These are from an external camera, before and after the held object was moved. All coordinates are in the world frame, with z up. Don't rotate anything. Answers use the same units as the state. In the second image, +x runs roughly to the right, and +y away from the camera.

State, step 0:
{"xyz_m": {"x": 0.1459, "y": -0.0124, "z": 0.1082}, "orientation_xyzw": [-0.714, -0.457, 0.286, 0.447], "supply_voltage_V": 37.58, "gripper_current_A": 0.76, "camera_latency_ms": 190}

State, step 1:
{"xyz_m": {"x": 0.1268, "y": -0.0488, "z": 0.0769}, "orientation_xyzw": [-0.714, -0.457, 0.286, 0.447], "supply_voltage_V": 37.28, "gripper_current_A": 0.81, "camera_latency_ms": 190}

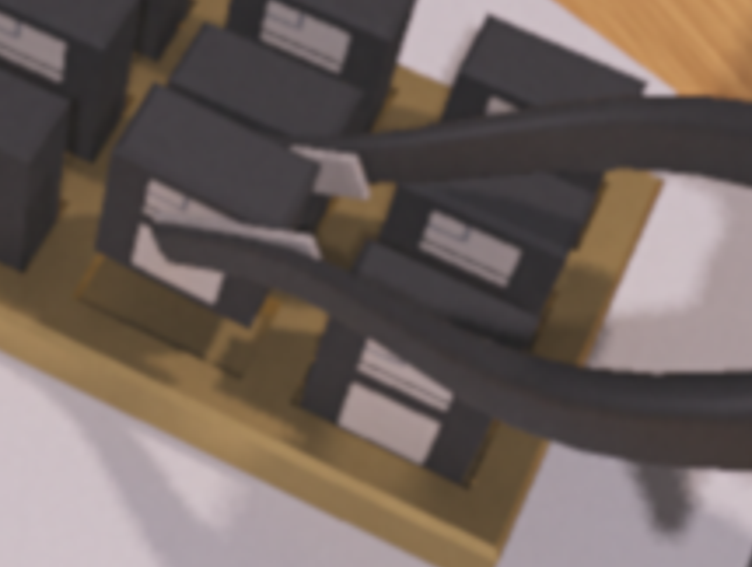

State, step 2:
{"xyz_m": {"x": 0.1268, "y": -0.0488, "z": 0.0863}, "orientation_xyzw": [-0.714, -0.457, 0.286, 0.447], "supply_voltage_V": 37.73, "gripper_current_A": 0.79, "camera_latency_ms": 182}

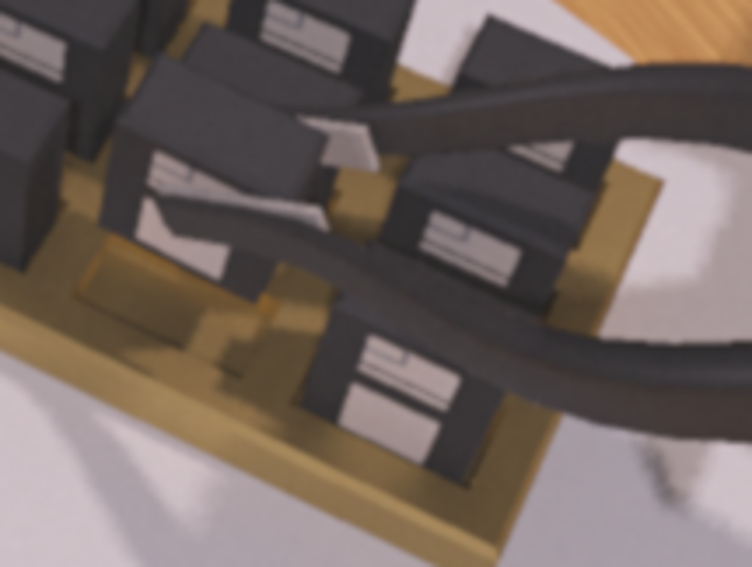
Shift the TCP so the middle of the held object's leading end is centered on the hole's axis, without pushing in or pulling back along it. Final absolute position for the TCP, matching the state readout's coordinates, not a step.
{"x": 0.1254, "y": -0.0525, "z": 0.0863}
